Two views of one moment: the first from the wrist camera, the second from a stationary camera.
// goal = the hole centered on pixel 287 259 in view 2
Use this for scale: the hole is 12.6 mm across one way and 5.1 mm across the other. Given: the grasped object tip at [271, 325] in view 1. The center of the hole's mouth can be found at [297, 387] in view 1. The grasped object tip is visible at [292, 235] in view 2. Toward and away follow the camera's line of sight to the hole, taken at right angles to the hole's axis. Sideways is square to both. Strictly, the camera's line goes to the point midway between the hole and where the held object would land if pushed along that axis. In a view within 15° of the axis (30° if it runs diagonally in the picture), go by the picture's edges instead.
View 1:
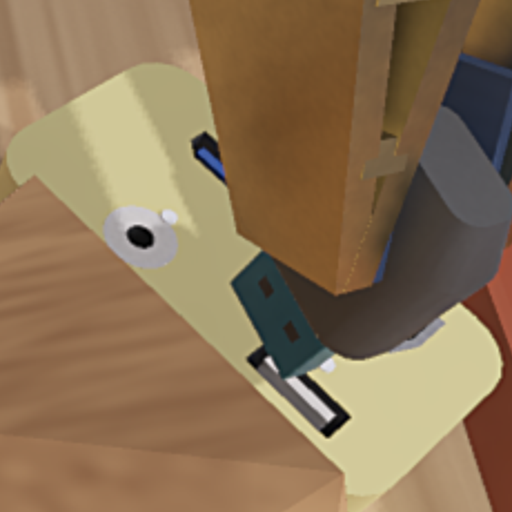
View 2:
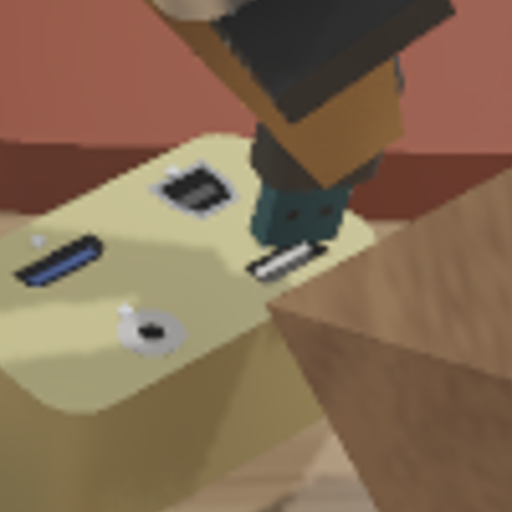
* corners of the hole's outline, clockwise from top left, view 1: [243, 359], [269, 337], [353, 417], [327, 440]
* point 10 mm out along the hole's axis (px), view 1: [338, 343]
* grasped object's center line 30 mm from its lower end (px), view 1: [431, 185]
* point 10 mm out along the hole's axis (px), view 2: [293, 204]
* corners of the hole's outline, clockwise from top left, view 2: [241, 267], [307, 232], [332, 250], [266, 286]
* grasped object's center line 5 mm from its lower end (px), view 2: [300, 207]
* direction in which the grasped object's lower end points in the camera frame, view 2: [-0.18, 0.73, 0.66]
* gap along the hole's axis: 11.2 mm
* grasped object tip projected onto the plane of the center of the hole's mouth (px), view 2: [285, 296]
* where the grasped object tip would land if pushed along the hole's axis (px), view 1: [230, 376]
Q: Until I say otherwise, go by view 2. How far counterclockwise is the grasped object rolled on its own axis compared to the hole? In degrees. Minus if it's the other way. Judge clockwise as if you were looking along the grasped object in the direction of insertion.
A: -17.2
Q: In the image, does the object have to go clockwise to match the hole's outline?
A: No.
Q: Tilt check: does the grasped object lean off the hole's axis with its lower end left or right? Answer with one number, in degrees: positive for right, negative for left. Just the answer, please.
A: -7.7
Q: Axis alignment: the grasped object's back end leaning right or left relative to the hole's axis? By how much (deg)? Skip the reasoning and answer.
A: right, 7.7°
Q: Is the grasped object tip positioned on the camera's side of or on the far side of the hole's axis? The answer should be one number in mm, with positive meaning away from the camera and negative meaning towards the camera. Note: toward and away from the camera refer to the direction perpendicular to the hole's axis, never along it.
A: -8.1
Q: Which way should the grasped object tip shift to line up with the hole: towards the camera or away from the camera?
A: away
